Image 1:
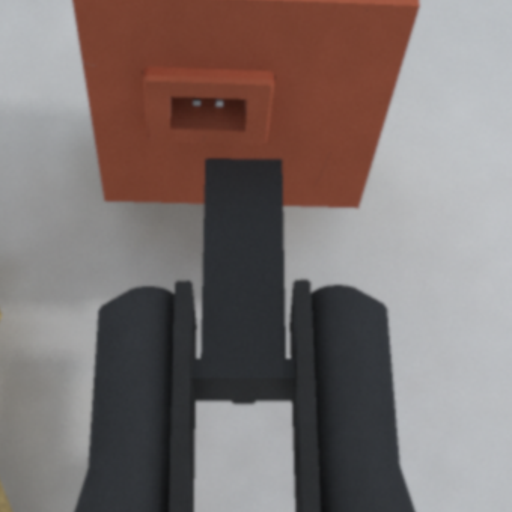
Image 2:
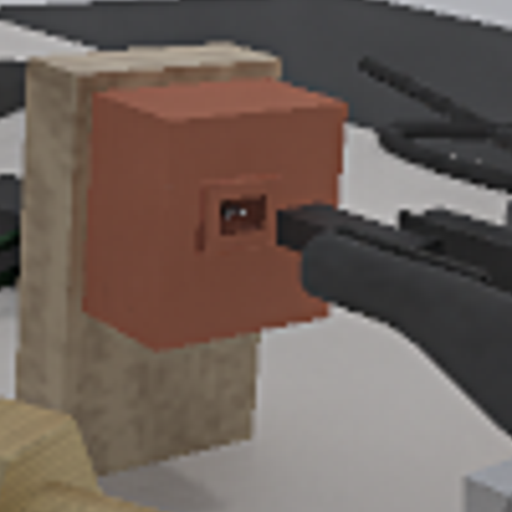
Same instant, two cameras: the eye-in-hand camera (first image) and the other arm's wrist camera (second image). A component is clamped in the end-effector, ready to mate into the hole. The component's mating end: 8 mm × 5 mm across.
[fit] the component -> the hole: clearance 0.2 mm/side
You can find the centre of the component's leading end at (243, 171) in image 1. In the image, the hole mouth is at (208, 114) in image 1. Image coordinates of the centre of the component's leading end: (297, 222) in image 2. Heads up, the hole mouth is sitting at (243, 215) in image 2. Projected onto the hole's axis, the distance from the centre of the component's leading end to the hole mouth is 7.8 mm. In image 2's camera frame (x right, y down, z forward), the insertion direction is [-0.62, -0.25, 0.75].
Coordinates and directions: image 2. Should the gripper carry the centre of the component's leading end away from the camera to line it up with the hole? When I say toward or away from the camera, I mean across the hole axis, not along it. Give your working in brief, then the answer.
Image 2: tip at (297, 222), hole at (243, 215)
Image 1: tip at (243, 171), hole at (208, 114)
Let g be the gap along the axis, d the offset away from image 2's camera, and s the offset downward in image 2
s ≈ -2.1 mm
In image 2 it looks 7.6 mm out along the axis: 0.66 g + 0.75 d = 7.6
In image 1 it looks 3.8 mm across the axis (right is positive): 0.91 d - 0.41 s = 3.8
Solving: g = 7.8 mm, d = 3.2 mm
Final answer: no

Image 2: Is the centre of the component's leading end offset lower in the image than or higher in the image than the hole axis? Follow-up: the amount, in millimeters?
2.1 mm higher

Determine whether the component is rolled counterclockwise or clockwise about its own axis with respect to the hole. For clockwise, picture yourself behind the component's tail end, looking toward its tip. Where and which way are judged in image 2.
counterclockwise
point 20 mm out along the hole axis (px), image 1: (206, 275)
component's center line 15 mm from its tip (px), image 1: (243, 295)
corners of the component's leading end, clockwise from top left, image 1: (205, 156), (282, 156), (280, 186), (207, 186)
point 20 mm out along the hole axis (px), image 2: (332, 252)
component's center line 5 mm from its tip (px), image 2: (319, 230)
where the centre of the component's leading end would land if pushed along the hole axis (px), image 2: (263, 208)
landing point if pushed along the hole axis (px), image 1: (243, 112)
